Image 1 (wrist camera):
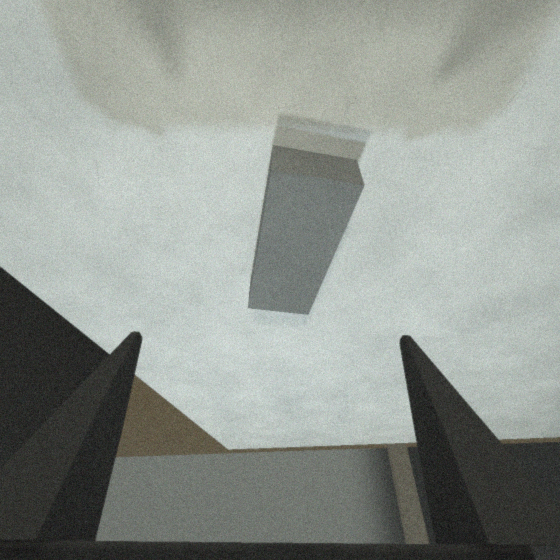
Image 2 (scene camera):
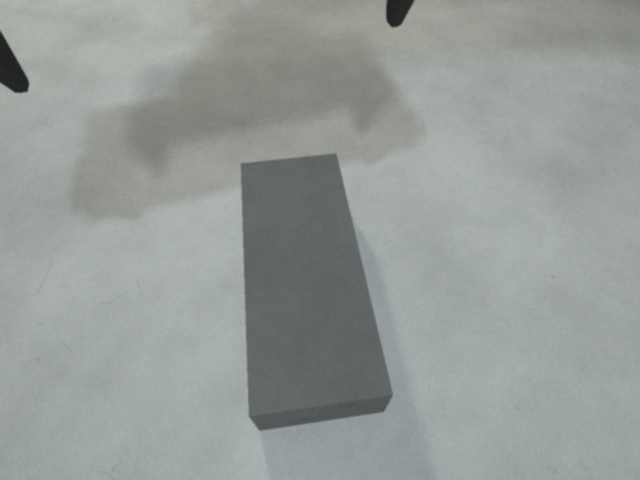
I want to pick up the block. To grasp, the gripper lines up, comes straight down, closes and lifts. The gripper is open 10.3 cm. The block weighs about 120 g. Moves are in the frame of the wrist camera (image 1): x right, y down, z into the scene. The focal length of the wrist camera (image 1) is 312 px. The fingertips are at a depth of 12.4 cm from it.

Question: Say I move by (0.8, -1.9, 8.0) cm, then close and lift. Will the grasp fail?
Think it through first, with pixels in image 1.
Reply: Open fingertips: (208, 283) and (366, 285)
Their height above the table: 2.9 cm
Way in: clear.
Between the pads: nothing. They close 0.4 cm short of it.
Answer: Yes.

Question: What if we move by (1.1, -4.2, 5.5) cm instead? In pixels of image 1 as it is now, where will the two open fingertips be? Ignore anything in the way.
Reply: (202, 244) and (382, 247)

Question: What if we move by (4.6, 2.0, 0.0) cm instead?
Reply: (258, 384) and (517, 387)
